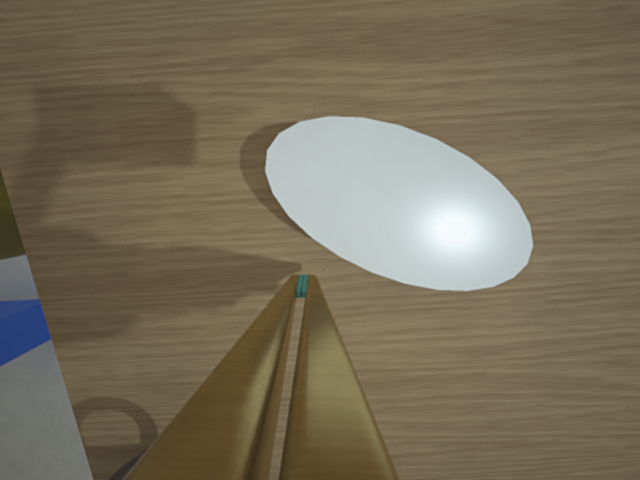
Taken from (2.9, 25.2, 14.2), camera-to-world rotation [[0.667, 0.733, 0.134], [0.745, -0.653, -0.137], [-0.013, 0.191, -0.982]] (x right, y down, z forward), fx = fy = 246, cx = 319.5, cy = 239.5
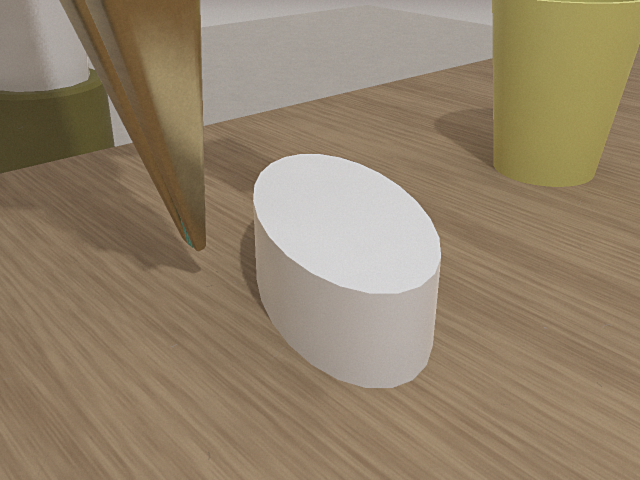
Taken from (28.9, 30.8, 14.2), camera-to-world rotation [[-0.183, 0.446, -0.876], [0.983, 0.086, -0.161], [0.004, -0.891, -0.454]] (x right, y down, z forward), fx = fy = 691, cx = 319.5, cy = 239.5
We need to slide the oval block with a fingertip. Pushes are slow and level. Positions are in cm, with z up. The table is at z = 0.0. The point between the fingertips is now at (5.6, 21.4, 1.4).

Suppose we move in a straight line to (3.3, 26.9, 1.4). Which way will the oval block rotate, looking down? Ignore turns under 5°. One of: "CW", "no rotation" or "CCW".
CW

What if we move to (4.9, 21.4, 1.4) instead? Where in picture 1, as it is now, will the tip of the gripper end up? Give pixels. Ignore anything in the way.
(294, 267)

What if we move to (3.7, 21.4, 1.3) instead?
(279, 250)

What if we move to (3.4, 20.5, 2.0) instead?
(260, 260)
